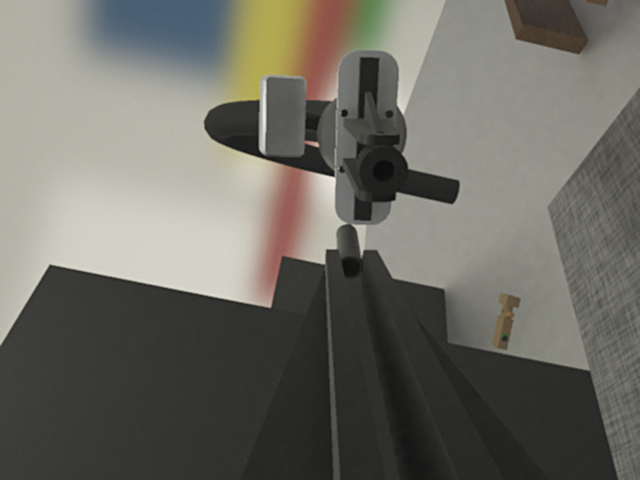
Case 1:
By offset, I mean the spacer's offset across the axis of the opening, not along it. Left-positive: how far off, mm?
13.9 mm

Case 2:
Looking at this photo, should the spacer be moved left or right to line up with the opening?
It should be moved right.

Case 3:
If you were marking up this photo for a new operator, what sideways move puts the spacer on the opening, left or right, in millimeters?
Right, 13.9 mm

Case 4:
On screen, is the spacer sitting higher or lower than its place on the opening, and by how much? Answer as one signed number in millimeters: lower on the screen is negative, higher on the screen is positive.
-21.3 mm

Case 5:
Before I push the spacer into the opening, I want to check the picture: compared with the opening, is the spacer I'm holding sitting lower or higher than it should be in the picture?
lower

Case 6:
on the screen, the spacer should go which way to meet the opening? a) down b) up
b

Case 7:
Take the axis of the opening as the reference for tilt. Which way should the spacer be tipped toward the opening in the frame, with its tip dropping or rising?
dropping

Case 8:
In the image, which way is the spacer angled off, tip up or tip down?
Tip up
